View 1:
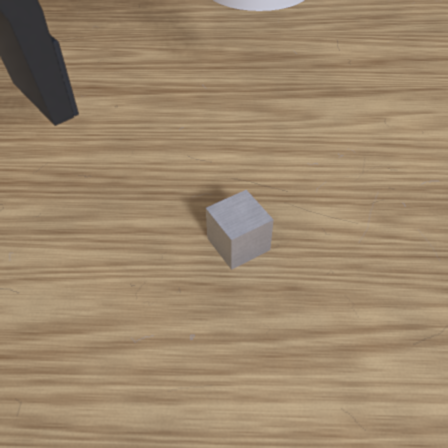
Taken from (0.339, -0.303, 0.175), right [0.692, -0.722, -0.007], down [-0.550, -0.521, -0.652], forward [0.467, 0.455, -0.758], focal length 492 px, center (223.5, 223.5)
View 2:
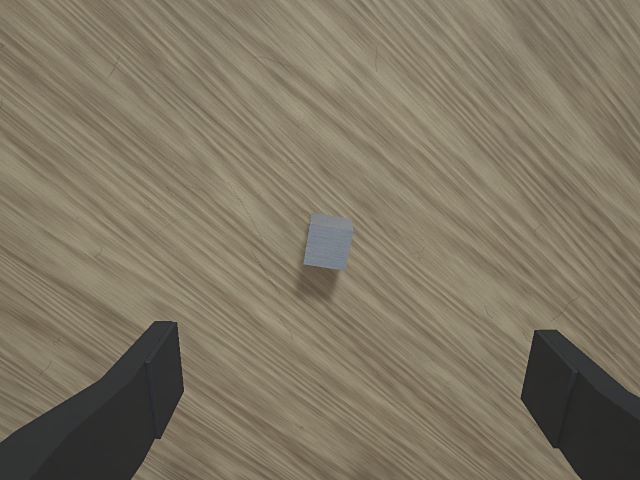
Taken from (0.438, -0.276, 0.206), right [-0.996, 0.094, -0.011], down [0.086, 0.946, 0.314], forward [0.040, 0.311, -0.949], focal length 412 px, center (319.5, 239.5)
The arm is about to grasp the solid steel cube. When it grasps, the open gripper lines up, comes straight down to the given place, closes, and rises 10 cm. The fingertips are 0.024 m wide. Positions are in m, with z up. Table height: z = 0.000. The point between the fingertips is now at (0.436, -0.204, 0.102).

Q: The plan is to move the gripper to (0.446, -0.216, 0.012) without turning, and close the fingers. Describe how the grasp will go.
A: It's held firmly, and lifts cleanly.

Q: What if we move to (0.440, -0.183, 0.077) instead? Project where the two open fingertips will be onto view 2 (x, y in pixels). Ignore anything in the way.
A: (206, 366) and (480, 372)

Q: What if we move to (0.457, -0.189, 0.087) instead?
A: (144, 374) and (441, 381)

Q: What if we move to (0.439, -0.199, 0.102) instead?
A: (174, 371) and (515, 379)

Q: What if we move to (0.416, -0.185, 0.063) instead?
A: (274, 334) and (529, 340)

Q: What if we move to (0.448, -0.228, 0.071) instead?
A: (164, 248) and (455, 254)

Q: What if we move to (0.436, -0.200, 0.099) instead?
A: (187, 361) and (520, 368)

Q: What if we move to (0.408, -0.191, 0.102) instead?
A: (283, 386) and (621, 393)
